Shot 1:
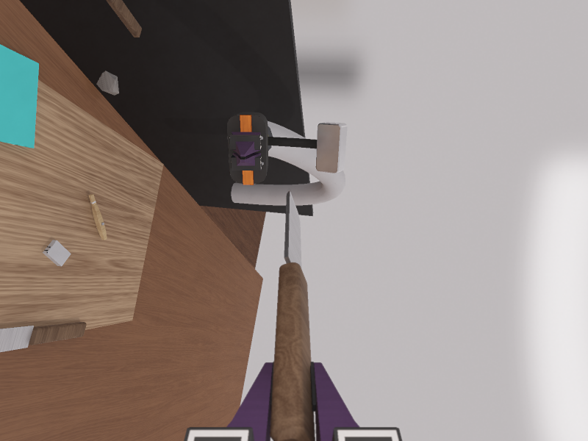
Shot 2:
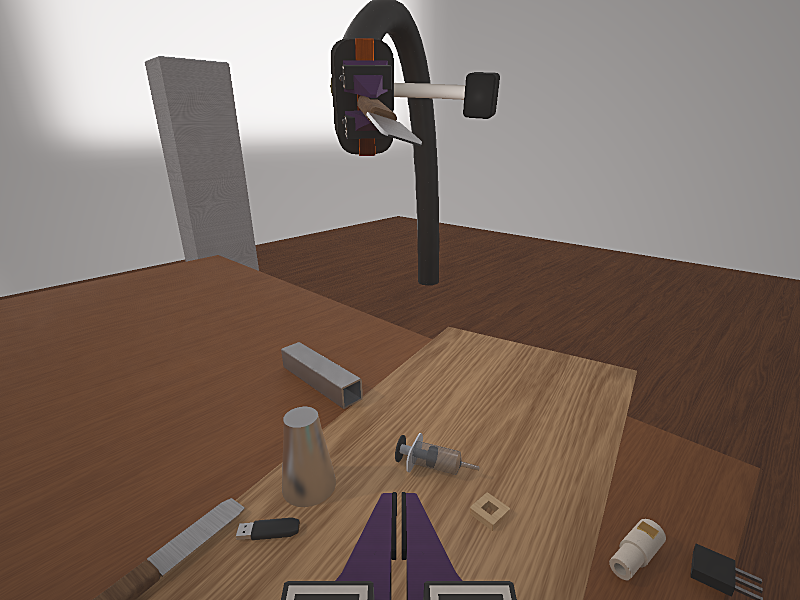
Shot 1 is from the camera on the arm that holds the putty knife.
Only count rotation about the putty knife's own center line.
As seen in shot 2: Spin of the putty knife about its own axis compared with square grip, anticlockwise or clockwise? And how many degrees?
clockwise, 17.6°
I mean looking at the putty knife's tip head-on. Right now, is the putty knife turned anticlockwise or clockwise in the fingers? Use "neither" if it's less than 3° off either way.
clockwise
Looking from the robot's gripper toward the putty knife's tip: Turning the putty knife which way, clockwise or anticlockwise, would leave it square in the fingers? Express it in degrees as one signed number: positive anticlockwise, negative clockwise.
-17.6
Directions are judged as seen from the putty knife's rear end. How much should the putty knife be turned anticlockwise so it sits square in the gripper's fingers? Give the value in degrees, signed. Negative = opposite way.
-17.6
